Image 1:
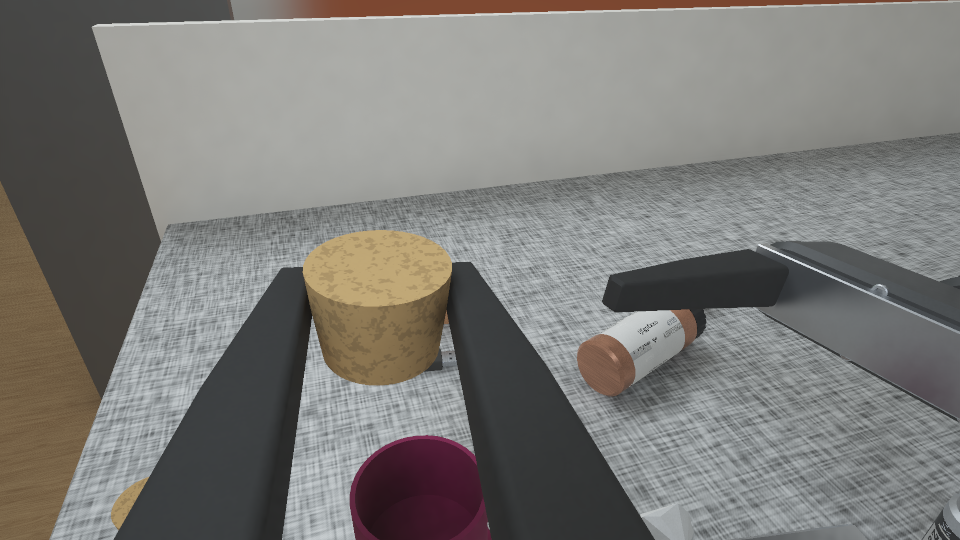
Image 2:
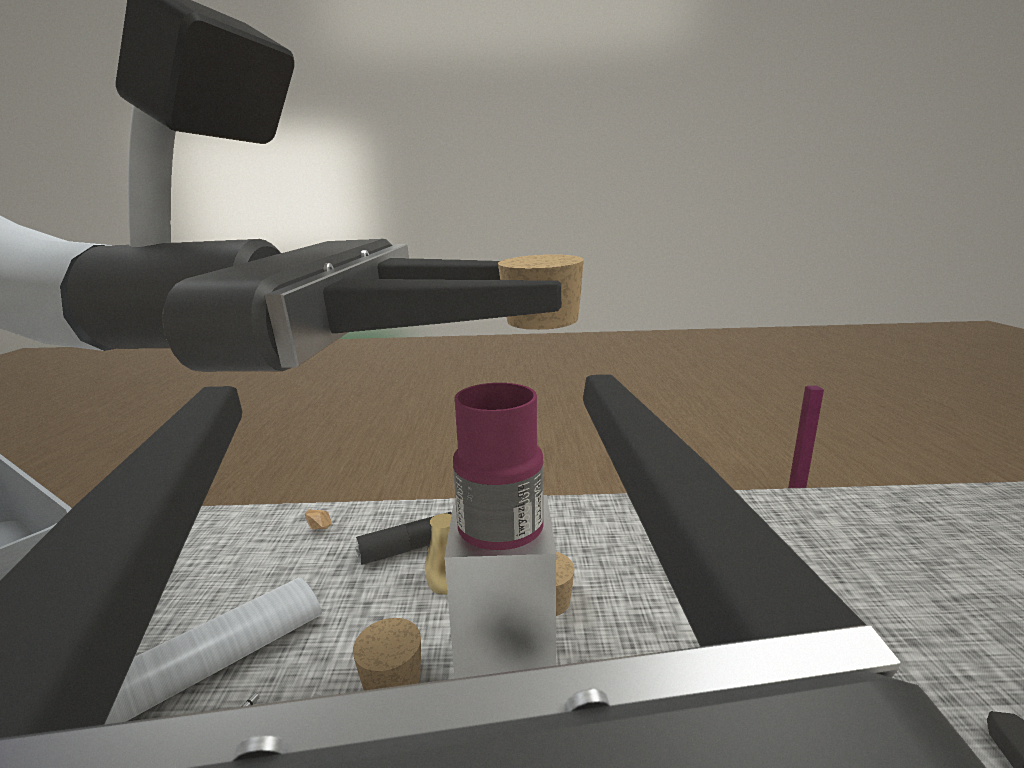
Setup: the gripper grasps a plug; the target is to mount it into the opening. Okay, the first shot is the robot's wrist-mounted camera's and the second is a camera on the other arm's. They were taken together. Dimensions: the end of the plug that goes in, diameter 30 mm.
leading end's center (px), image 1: (381, 345)
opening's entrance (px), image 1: (419, 488)
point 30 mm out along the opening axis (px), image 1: (413, 395)
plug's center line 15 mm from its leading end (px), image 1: (380, 292)
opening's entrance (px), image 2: (495, 395)
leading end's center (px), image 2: (542, 319)
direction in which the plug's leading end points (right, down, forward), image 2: [0.05, 0.93, 0.37]
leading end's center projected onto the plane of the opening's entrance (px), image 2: (543, 391)
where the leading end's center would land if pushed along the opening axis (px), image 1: (390, 432)
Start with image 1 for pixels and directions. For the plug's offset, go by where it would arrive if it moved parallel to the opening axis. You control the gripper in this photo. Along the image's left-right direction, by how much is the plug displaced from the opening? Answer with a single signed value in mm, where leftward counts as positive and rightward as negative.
+6 mm
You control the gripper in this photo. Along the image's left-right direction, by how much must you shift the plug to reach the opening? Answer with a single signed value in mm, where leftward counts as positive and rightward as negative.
-6 mm
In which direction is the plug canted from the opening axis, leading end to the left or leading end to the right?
left
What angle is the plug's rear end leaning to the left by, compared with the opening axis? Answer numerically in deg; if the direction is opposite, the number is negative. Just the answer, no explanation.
-3
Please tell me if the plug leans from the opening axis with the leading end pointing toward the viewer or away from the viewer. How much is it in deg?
1 degree away
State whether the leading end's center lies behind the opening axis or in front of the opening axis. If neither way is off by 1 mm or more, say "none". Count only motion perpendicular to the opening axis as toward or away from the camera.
behind
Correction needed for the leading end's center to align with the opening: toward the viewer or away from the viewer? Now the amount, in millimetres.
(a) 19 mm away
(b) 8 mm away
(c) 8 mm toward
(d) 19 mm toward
d
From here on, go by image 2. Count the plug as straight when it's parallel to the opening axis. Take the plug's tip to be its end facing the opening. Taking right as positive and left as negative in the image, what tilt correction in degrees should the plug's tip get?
-2°
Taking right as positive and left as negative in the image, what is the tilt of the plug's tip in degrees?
2°
